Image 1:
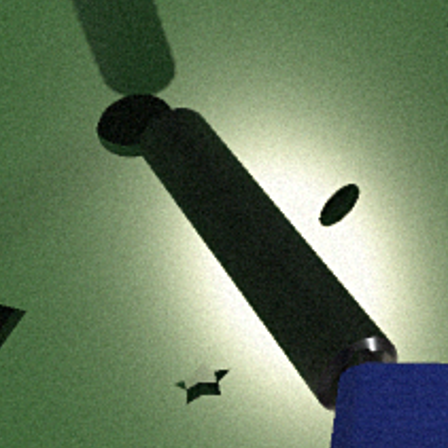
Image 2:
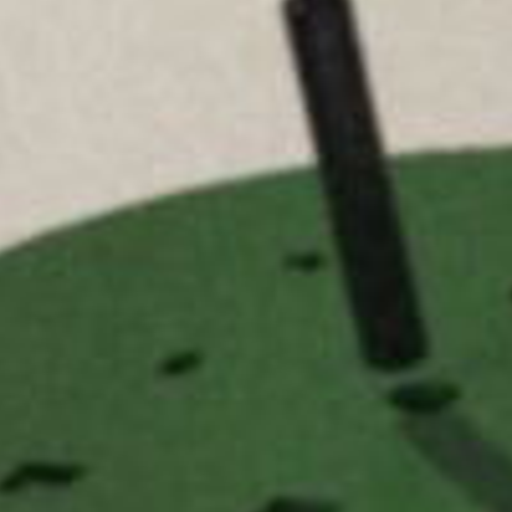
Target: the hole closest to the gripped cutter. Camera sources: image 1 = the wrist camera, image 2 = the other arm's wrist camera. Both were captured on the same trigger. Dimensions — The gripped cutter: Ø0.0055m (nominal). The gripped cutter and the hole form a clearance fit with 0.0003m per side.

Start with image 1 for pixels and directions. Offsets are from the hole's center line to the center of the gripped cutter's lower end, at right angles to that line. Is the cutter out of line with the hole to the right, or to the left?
right
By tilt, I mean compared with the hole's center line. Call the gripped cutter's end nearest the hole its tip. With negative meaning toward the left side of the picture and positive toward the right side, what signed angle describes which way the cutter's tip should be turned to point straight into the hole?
+8°
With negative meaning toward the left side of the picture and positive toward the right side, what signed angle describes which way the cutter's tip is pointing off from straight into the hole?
-8°
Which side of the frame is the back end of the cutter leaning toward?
Right
